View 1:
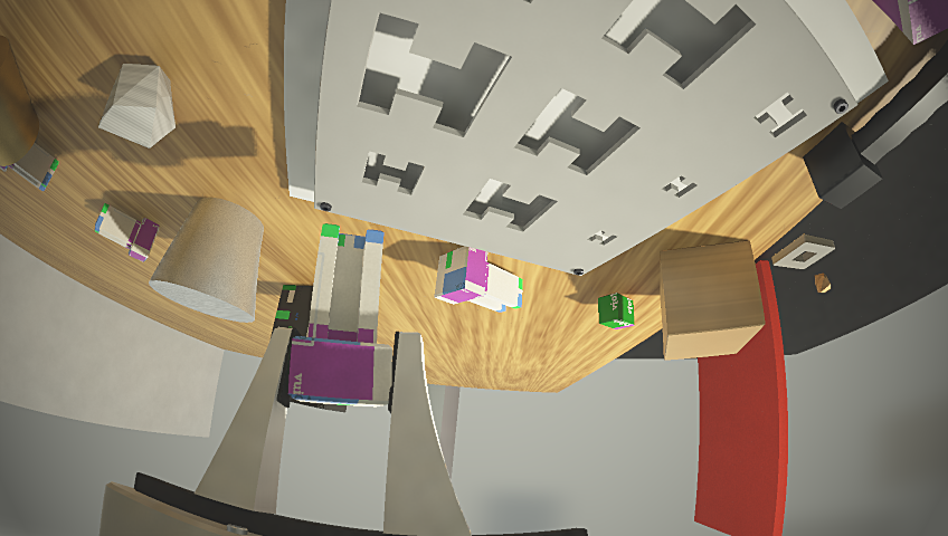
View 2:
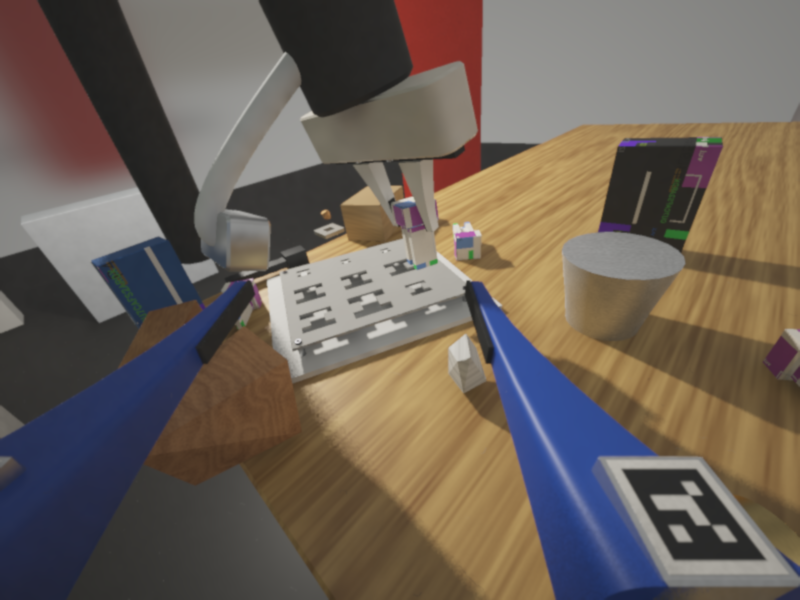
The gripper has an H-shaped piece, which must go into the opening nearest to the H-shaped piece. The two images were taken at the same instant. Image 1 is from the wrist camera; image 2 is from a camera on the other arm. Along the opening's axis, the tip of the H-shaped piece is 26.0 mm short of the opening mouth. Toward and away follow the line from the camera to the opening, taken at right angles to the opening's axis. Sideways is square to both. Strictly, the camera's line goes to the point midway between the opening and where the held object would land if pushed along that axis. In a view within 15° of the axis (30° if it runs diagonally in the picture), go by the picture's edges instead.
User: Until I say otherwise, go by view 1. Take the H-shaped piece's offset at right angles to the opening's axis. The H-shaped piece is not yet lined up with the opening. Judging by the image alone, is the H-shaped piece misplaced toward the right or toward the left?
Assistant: Toward the left
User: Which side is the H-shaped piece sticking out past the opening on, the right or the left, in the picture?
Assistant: left
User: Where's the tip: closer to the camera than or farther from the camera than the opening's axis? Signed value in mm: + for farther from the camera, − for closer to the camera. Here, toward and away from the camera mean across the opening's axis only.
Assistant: 3.0
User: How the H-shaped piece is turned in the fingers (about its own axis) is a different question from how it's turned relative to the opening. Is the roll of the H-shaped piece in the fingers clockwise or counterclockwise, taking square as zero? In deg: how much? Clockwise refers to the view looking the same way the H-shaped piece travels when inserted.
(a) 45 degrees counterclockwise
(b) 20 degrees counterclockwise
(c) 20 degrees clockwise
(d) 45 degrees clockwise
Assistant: c
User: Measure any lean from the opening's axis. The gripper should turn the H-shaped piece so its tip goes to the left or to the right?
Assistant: So the tip goes to the right.
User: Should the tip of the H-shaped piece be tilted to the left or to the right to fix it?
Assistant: The tip should be tilted to the right.
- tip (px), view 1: (351,239)
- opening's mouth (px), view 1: (391,174)
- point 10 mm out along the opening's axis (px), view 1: (385,198)
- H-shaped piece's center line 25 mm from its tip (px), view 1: (343,315)
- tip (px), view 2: (422,263)
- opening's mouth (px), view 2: (418,287)
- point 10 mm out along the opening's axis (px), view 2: (417,277)
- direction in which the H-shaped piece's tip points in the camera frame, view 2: [0.18, 0.86, 0.47]
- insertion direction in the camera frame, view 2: [0.12, 0.82, 0.55]
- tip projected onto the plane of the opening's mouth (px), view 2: (425,290)
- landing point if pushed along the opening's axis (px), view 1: (369,173)
